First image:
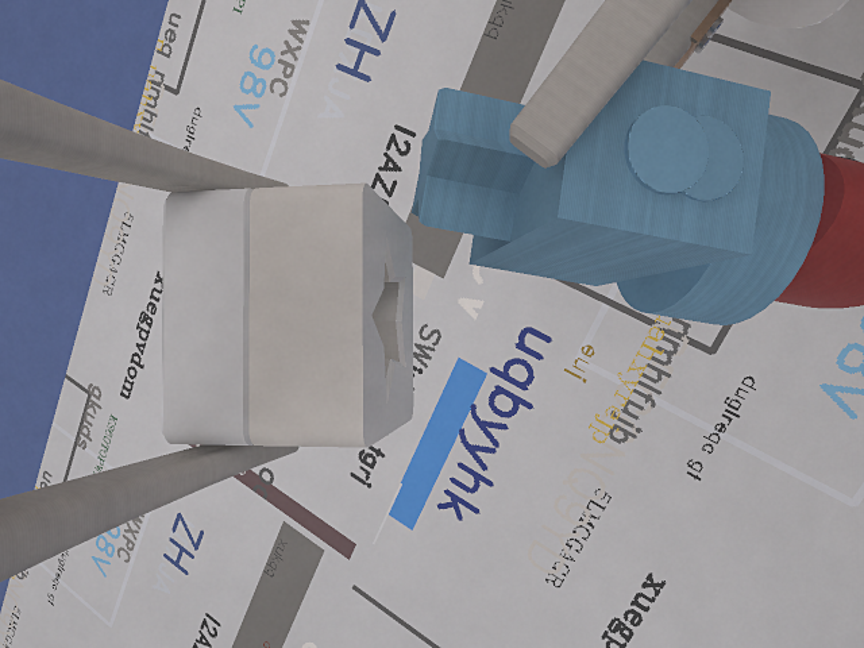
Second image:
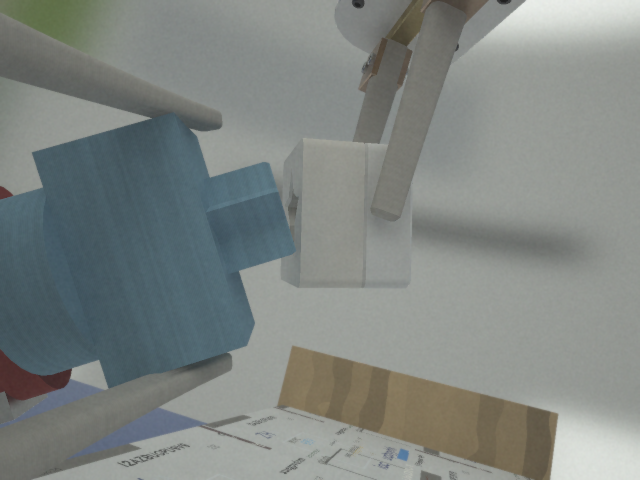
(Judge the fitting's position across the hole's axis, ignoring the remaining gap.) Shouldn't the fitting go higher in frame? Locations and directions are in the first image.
No
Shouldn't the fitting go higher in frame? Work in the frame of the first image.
No
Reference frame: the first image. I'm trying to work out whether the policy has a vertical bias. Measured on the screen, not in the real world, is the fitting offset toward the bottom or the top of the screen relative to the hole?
Top
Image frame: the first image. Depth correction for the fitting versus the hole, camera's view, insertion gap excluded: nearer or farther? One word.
nearer
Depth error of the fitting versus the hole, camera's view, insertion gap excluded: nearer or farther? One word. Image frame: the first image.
farther
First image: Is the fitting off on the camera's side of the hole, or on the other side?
the other side
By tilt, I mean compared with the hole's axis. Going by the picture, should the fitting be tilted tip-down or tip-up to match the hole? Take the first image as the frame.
tip-down
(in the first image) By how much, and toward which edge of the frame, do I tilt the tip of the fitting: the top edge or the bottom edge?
12° toward the bottom edge
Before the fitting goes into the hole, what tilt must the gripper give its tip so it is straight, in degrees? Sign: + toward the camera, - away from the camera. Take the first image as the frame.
-17°
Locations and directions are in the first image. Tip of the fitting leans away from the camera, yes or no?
No
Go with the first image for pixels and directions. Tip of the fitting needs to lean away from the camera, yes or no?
Yes
